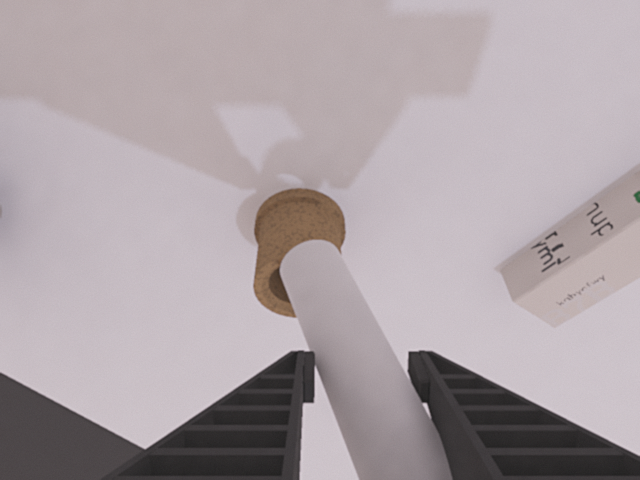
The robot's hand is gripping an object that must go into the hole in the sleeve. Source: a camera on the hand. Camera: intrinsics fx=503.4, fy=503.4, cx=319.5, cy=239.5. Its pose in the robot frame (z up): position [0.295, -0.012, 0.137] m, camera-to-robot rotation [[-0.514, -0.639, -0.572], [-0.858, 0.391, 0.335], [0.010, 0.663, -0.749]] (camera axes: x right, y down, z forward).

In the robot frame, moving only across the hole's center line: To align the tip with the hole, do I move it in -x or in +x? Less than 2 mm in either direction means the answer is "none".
-x

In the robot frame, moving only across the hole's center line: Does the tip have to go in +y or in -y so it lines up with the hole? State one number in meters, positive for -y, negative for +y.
-0.0100

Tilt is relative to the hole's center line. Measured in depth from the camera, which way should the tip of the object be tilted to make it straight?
Toward the camera

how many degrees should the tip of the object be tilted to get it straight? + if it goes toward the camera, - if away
+4°

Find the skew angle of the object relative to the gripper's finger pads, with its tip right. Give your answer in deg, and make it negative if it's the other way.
-18

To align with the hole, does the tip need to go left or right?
Left

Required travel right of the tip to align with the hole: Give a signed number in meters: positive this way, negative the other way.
-0.0035

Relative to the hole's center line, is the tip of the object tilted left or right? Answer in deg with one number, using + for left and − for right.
+17

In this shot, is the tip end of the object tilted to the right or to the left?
It's tilted to the left.

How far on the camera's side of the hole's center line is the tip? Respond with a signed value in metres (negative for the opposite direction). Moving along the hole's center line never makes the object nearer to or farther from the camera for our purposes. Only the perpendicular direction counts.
+0.0131

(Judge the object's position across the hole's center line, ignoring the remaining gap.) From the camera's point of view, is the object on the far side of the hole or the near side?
The near side

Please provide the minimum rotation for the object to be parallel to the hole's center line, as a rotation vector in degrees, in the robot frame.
[-16, 6, 0]

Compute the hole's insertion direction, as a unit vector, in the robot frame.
[0.00, 0.00, -1.00]

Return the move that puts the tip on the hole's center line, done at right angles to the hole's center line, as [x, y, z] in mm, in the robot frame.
[-9.0, 10.0, 0.0]

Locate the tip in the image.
(310, 265)

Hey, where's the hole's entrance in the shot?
(298, 288)

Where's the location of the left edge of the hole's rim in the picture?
(268, 288)

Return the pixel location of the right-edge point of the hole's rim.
(328, 289)

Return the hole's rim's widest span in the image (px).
61 px

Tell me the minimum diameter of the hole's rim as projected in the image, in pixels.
41 px

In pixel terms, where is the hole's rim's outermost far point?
(298, 308)

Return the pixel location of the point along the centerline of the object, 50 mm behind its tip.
(378, 411)

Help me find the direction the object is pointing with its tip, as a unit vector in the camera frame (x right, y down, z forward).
[-0.30, -0.59, 0.75]

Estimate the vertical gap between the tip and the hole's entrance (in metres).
0.0028 m

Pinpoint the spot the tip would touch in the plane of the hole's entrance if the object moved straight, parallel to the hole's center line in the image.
(310, 258)

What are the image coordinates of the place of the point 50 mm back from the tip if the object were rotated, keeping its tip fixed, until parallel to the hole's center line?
(309, 429)

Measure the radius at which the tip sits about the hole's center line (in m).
0.0135 m
